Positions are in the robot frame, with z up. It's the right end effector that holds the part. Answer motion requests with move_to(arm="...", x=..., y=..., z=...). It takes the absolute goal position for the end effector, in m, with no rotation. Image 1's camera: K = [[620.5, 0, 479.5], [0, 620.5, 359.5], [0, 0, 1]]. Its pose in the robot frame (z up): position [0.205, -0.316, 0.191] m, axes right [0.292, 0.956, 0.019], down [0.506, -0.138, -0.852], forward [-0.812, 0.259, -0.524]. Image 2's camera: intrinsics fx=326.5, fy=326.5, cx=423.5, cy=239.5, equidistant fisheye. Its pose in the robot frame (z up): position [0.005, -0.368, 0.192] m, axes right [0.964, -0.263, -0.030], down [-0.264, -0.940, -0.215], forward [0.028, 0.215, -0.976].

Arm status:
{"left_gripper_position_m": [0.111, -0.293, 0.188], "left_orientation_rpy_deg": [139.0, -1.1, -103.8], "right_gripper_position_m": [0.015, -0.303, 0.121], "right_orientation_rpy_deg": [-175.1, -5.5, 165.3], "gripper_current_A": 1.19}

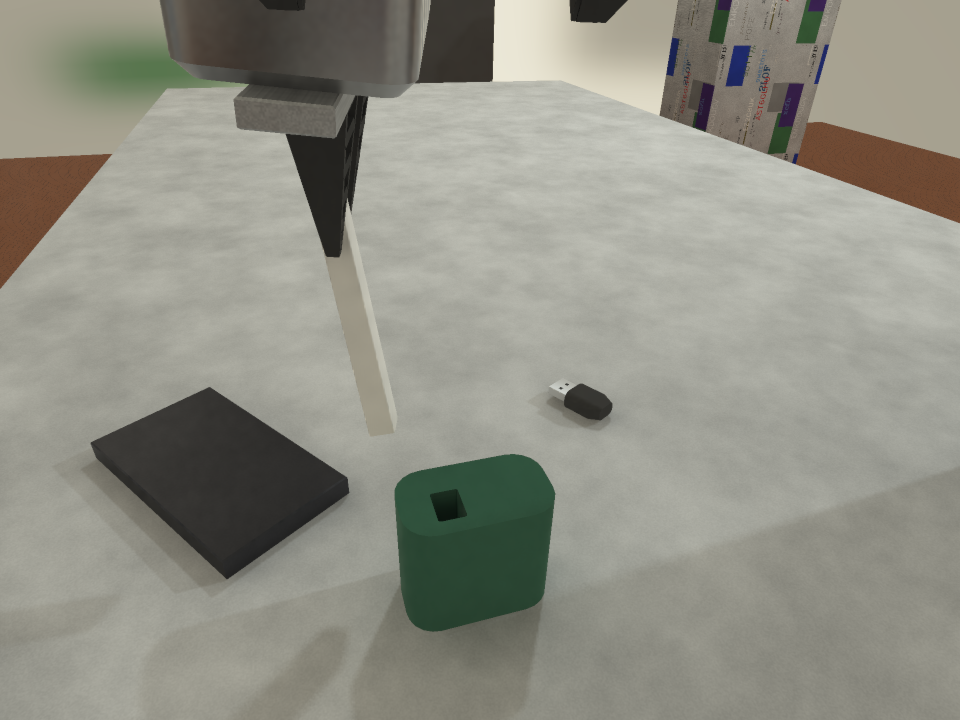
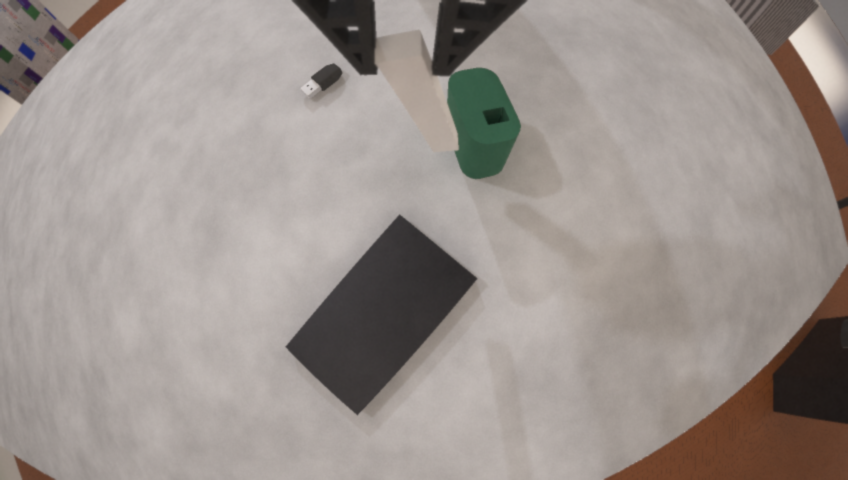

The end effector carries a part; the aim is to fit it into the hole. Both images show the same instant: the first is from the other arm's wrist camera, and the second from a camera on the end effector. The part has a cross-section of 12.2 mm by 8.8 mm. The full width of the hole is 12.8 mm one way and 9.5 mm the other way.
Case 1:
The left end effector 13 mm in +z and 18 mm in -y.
move_to(arm="left", x=0.111, y=-0.311, z=0.201)
